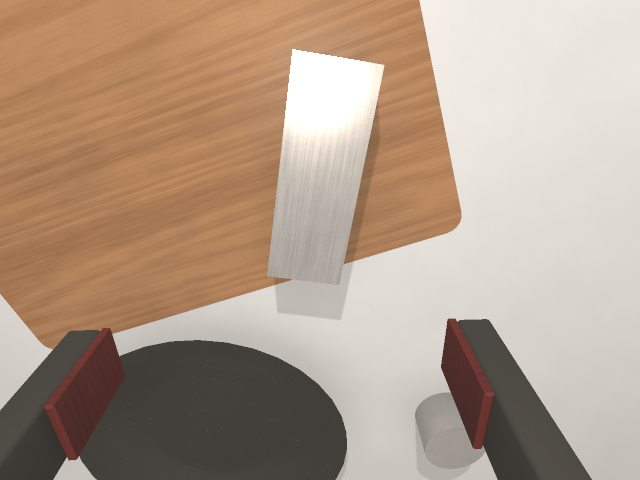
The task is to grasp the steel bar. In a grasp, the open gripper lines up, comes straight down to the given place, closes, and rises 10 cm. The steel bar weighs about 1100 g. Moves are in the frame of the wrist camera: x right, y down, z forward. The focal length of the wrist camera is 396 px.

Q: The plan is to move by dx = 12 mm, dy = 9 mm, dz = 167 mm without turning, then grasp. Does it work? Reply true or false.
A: false

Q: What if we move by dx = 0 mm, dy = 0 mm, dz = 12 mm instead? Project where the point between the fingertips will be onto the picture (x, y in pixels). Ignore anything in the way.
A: (285, 335)

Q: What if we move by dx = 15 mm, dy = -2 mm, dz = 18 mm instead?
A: (338, 324)

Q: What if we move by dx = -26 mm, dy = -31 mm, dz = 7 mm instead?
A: (183, 218)

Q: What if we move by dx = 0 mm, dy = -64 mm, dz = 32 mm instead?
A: (290, 119)

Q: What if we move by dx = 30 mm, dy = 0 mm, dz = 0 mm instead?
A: (407, 347)

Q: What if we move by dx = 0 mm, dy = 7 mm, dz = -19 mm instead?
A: (271, 411)

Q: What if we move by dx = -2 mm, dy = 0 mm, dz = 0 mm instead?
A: (273, 347)

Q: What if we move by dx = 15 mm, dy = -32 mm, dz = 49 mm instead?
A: (334, 223)
